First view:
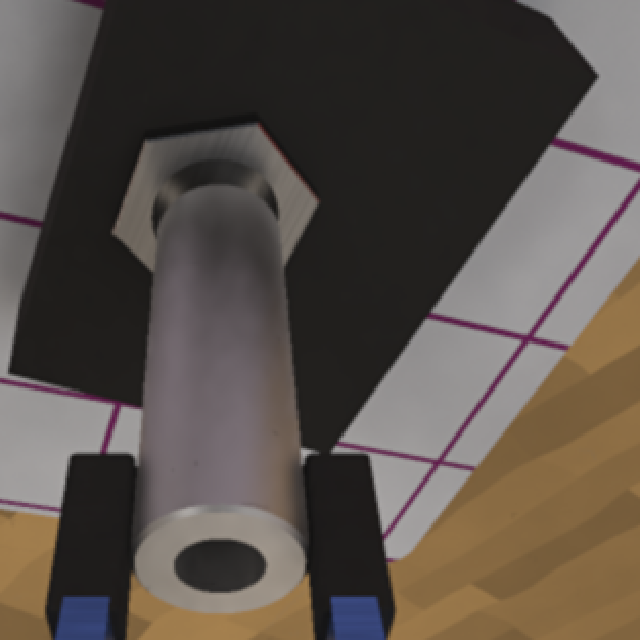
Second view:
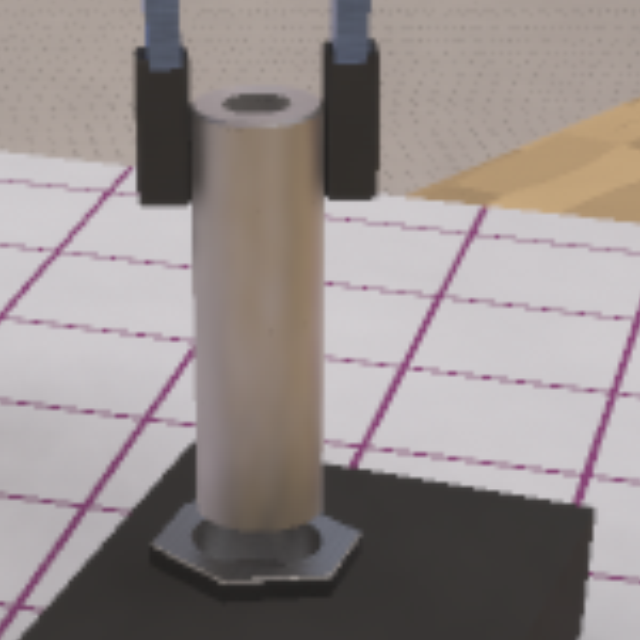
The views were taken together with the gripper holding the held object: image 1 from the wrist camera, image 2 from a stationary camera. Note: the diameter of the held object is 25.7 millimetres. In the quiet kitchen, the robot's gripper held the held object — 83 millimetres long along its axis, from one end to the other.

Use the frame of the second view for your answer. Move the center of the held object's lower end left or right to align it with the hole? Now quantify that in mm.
0.4 mm left
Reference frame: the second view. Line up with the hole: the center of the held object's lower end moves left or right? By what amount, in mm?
0.4 mm left
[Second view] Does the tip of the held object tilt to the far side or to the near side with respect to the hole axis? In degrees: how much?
0 degrees
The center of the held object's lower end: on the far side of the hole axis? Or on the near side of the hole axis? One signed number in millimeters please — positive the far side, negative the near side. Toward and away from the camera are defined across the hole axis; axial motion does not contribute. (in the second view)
-0.6
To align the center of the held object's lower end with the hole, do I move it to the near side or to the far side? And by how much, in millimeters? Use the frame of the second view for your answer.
0.6 mm to the far side
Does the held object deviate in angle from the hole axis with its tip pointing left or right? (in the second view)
Right
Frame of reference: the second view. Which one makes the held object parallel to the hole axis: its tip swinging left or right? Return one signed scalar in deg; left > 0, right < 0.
+3
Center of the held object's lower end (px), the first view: (218, 241)
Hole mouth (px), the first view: (215, 218)
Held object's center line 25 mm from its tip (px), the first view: (219, 315)
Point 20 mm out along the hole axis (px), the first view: (220, 273)
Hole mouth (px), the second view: (256, 537)
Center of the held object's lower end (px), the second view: (260, 504)
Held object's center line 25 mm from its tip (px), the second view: (259, 390)
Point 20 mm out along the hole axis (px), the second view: (261, 447)
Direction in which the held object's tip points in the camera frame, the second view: [0.01, 0.85, 0.53]
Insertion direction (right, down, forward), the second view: [-0.04, 0.85, 0.53]
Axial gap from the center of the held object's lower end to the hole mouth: 7.7 mm
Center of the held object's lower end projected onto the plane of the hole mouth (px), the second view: (258, 539)
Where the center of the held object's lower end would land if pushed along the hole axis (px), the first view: (217, 221)
